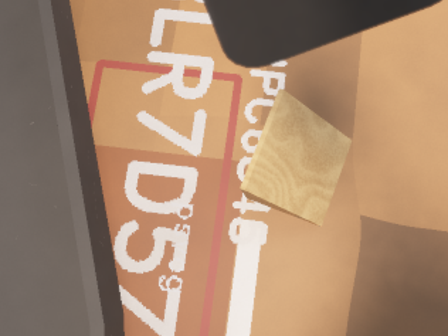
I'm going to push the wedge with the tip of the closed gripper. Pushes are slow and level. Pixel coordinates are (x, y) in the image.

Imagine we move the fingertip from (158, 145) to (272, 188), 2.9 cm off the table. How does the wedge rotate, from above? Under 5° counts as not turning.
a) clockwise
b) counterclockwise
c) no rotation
b
